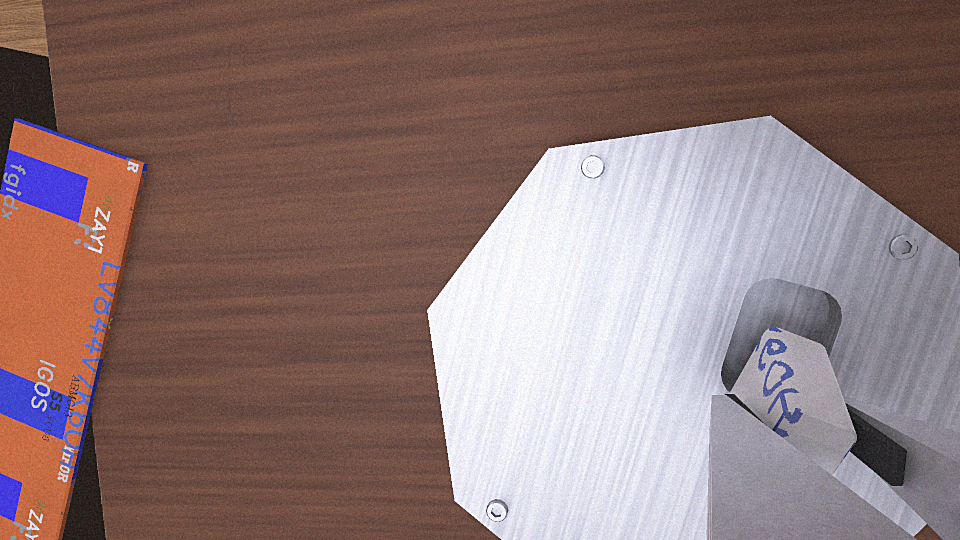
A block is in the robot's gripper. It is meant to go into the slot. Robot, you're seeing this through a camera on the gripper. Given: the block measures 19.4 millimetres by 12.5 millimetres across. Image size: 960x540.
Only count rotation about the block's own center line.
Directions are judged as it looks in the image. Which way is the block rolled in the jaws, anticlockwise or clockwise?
Clockwise
